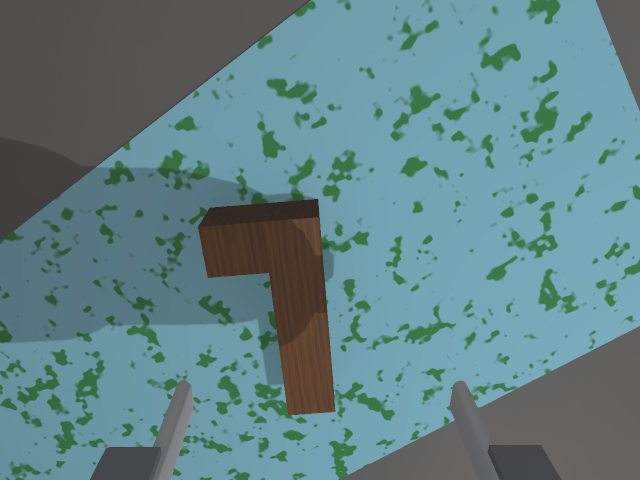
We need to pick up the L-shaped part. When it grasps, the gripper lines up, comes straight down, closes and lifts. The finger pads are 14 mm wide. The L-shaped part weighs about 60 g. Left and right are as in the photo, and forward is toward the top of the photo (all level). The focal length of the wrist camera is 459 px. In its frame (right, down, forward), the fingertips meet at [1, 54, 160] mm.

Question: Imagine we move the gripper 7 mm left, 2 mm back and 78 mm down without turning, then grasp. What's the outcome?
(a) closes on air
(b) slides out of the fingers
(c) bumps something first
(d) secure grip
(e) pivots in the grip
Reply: b
